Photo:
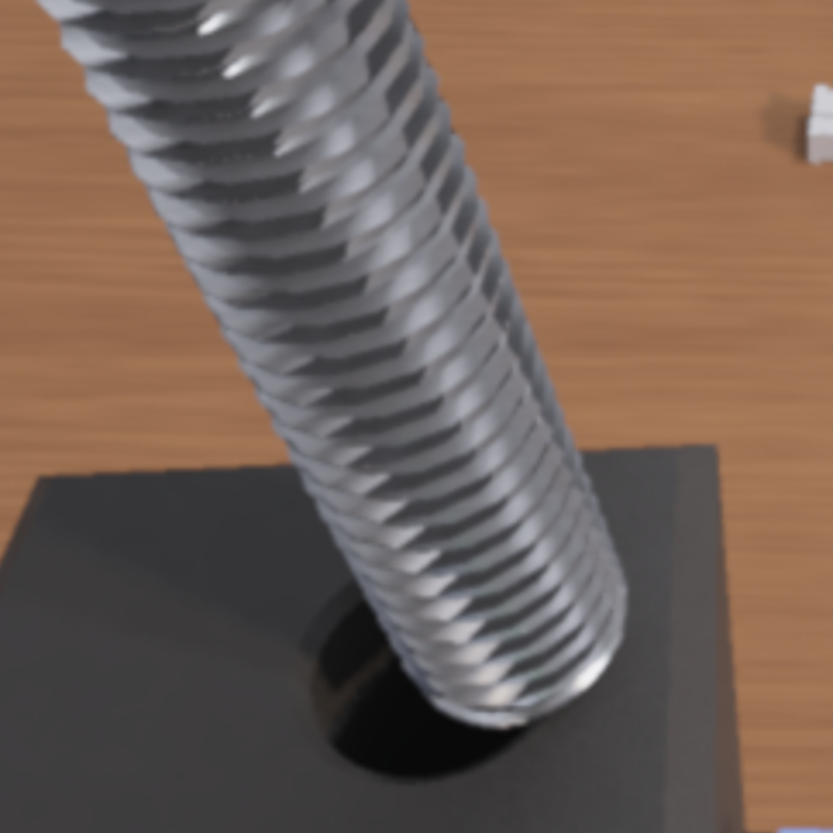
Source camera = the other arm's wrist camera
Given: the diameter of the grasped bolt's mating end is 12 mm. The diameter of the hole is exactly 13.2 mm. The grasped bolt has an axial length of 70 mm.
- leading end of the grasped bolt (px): (521, 626)
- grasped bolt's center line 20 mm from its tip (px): (412, 389)
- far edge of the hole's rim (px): (418, 560)
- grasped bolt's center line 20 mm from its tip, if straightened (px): (470, 353)
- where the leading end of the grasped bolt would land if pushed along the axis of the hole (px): (523, 638)
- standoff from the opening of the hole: 1.0 mm
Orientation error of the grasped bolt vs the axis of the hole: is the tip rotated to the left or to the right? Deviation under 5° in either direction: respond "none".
right
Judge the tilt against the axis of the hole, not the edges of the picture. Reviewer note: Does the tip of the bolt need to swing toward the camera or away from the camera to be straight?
The tip needs to swing 3° toward the camera.
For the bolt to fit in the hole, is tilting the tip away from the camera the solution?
No
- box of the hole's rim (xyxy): [307, 554, 560, 767]
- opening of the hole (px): (435, 654)
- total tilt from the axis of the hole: 9°
